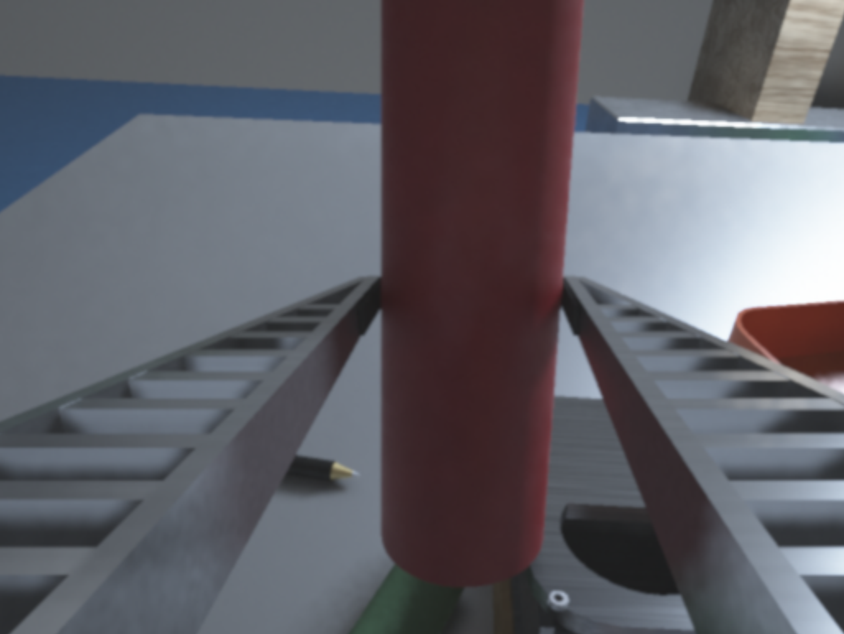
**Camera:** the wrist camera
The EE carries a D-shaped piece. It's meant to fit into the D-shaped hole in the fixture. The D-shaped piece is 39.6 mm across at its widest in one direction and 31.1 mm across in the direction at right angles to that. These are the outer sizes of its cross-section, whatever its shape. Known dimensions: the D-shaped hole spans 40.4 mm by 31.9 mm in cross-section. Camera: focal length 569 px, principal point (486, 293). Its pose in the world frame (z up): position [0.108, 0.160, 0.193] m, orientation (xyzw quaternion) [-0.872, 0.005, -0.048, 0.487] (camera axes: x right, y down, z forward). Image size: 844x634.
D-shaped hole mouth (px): (637, 534)
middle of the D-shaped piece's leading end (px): (462, 528)
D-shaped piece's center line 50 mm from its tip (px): (470, 334)
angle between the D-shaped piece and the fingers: 92 degrees
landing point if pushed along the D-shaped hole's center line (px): (461, 541)
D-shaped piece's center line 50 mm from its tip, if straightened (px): (477, 337)

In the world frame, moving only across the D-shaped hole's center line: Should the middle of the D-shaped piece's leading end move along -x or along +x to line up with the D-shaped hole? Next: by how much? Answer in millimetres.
+x, 46.0 mm

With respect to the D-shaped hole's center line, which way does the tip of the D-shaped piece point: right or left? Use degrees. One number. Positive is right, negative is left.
2

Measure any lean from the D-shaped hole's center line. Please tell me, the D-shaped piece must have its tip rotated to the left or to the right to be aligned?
To the left.

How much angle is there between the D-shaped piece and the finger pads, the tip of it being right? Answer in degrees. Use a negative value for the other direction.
-2

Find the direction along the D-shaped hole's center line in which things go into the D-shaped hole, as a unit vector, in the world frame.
[-0.02, -0.26, -0.96]

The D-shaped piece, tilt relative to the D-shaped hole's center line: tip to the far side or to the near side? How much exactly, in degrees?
near side, 2 degrees

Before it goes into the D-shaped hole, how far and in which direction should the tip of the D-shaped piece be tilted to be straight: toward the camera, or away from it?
2° away from the camera

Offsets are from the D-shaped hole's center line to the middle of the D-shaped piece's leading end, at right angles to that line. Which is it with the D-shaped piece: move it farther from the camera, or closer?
Move it farther from the camera, 15.6 mm.

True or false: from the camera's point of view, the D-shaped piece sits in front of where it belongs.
True

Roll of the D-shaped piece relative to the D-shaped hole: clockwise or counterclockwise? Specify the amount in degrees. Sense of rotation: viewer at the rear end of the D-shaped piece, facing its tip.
clockwise, 1 degree

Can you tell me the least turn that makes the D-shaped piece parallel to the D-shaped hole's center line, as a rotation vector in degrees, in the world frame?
[3, 2, -1]
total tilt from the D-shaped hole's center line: 3 degrees
